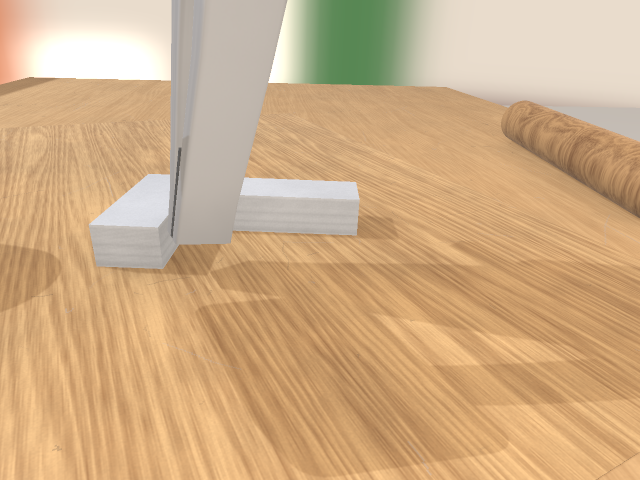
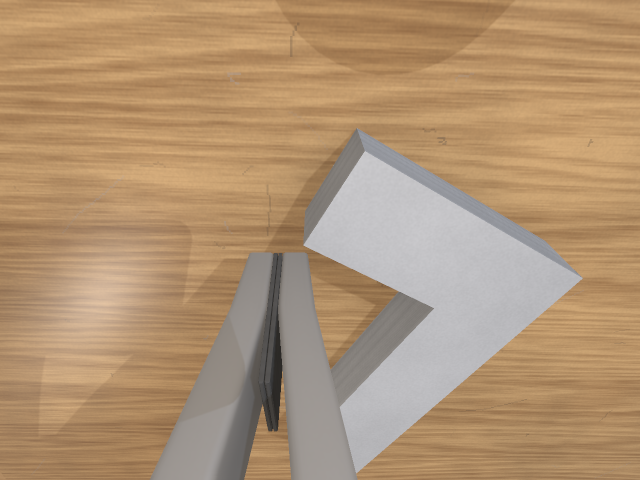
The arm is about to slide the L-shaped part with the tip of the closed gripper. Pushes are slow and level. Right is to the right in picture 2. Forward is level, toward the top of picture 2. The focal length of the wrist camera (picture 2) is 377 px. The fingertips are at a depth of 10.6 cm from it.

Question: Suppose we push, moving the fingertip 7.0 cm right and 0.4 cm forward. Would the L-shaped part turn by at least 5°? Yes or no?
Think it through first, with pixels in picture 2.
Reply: The push goes from (280, 281) to (531, 267).
In picture 2, it goes mostly right.
The center of mass is at (404, 327). Projected to the push's height, it's at (407, 340).
The push's line passes above the center of mass.
Pushing right, above the center of mass, turns it clockwise.
Answer: Yes

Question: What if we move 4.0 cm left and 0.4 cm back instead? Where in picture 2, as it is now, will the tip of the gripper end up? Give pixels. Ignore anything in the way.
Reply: (142, 293)

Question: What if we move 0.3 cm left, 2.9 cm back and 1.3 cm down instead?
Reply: (280, 324)

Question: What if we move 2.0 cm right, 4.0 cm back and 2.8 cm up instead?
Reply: (354, 458)
